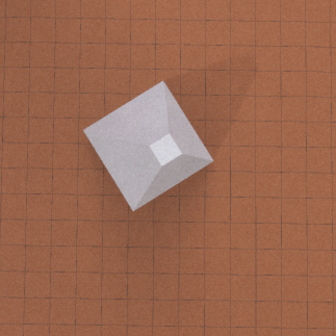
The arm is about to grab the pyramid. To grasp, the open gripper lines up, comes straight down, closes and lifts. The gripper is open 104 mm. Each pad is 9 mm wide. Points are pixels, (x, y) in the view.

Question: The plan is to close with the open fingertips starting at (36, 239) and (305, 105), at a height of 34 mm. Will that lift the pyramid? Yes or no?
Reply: Yes
